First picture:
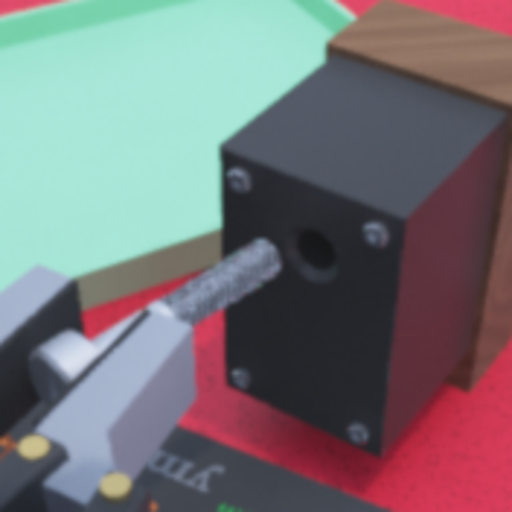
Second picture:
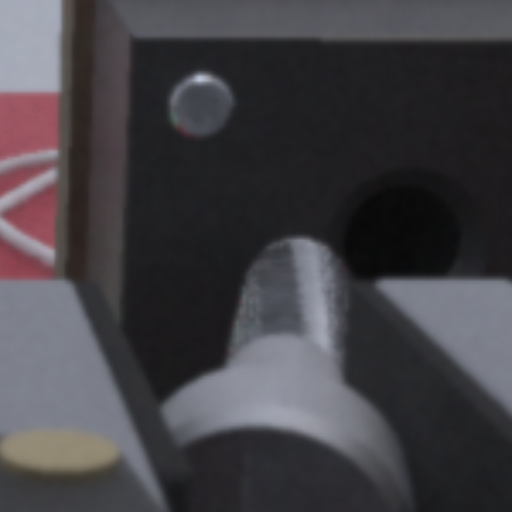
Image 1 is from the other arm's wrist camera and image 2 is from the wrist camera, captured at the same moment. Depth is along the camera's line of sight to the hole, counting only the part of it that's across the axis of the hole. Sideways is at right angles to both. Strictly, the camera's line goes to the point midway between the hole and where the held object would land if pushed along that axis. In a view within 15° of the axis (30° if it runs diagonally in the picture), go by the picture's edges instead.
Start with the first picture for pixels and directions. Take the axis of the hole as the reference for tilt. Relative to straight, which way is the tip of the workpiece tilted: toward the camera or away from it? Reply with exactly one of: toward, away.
toward
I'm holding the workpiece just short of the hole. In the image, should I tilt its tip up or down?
Up
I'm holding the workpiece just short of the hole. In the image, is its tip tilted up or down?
Down
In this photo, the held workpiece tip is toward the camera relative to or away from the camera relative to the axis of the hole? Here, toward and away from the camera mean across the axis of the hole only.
away
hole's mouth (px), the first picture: (311, 254)
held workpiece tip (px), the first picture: (267, 256)
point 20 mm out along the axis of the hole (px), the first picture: (254, 310)
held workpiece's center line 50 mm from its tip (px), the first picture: (67, 381)
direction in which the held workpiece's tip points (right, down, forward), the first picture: [0.69, -0.51, 0.51]
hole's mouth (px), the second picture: (406, 247)
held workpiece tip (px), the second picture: (297, 287)
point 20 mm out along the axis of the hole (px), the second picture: (472, 316)
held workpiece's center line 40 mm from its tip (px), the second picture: (273, 463)
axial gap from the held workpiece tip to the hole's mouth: 2 mm
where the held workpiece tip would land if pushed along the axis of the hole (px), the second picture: (292, 278)
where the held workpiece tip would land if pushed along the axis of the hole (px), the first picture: (274, 250)
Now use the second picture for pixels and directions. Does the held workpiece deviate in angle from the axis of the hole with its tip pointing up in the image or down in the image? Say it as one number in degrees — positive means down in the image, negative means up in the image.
0
